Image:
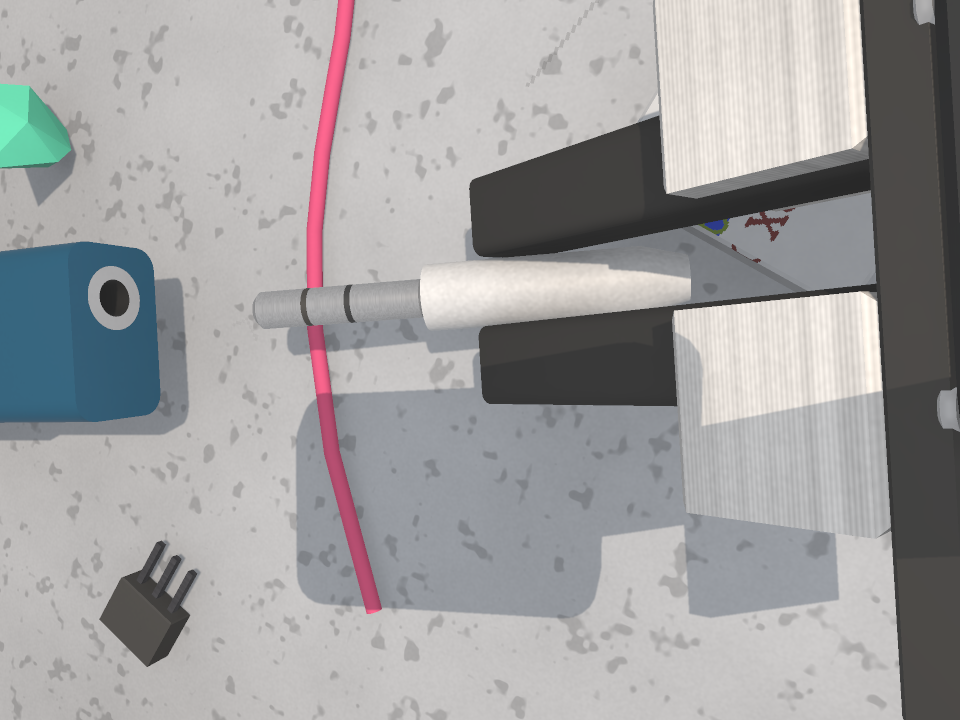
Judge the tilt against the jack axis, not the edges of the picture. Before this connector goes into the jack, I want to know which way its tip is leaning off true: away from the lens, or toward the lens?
Toward the lens

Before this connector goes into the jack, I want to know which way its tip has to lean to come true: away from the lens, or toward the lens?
Away from the lens

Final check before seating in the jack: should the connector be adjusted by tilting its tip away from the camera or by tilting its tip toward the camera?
It should be adjusted by tilting its tip 10° away from the camera.

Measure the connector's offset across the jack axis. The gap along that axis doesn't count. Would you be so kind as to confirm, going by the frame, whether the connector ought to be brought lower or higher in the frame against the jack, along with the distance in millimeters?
Higher, 4.2 mm

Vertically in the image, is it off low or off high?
Low
